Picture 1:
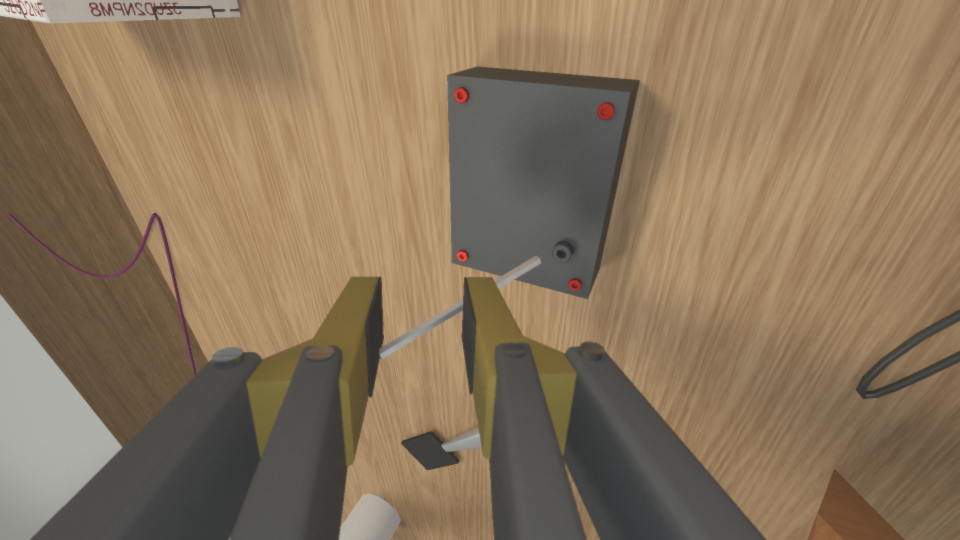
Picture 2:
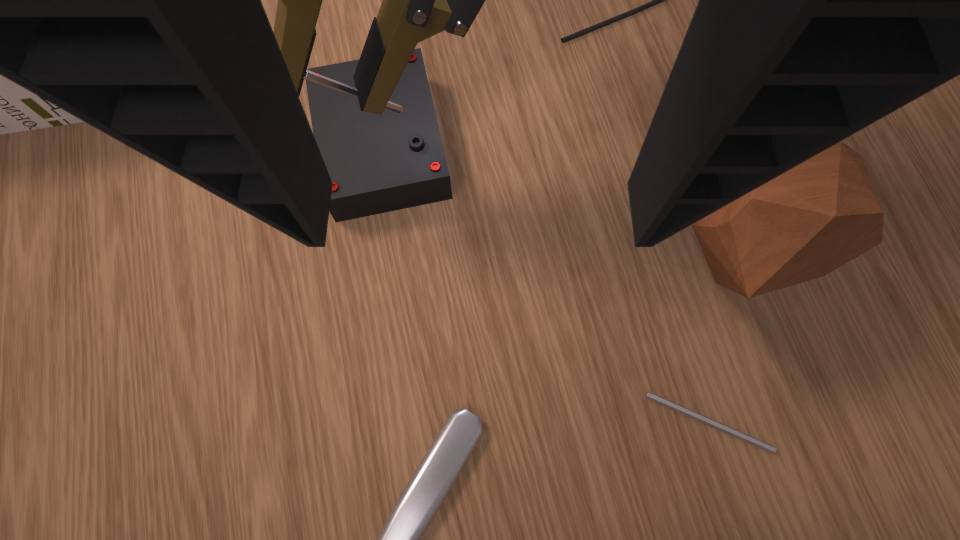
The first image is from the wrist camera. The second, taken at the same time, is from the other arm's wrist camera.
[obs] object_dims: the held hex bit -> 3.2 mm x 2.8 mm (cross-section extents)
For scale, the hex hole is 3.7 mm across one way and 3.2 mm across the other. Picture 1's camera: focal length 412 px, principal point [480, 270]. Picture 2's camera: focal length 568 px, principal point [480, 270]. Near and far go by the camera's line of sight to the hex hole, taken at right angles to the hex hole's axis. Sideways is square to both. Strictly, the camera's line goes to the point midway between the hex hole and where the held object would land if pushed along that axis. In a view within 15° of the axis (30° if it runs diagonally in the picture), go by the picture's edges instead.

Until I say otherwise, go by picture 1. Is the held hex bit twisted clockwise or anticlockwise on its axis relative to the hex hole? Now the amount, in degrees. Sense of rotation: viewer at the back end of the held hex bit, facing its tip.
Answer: Unclear from this view: probably between 13 deg anticlockwise and 43 deg anticlockwise. A closer look or another angle would help.
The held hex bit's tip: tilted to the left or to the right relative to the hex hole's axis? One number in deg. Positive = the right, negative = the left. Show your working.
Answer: Tip at [538, 259]
50 mm back along its center line: [397, 343]
If it were straight, that would be at [469, 367]
The difference has a component of 82.7 px to the left
At about 4.01 px/mm, that's 82.7 / 4.01 = 20.6 mm
Its back end leans asin(20.6 / 50) = 24° that way, so its tip points to the right
=> +24
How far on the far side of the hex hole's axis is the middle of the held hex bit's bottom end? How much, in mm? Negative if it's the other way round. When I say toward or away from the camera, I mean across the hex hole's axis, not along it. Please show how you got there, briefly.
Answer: Picture 1: tip at [538, 259], hex hole at [561, 254]
Picture 2: tip at [400, 109], hex hole at [415, 140]
Let g be the gap along the axis, d the offset away from picture 1's camera, and s the offset to the right in picture 1
s ≈ -5.6 mm
In picture 1 it looks 4.8 mm out along the axis: 0.53 g + 0.85 d + 0.03 s = 4.8
In picture 2 it looks 13.9 mm out along the axis: 0.54 g - 0.79 d - 0.28 s = 13.9
Solving: g = 16.4 mm, d = -4.4 mm
=> -4.4
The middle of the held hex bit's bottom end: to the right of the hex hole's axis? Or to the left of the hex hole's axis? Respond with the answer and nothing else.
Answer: left
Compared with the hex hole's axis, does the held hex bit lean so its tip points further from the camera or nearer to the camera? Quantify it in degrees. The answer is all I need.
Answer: 24 deg nearer
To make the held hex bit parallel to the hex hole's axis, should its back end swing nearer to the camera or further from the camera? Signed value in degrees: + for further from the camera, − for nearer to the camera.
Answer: -24
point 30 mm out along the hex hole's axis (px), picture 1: [534, 302]
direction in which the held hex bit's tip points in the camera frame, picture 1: [0.82, -0.47, 0.34]
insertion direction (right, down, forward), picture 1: [0.41, -0.50, 0.76]
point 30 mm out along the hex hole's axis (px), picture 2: [407, 99]
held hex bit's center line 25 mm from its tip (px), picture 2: [362, 95]
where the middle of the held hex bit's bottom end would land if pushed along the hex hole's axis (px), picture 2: [405, 131]
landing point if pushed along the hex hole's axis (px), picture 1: [552, 236]
